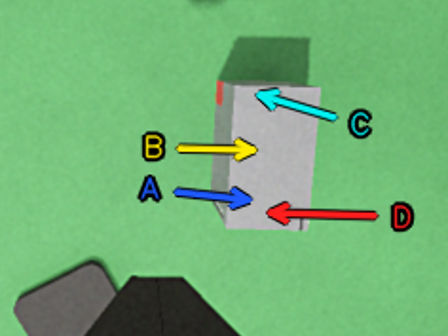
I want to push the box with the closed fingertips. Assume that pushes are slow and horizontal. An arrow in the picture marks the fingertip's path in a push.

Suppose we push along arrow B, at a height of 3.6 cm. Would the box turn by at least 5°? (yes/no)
no
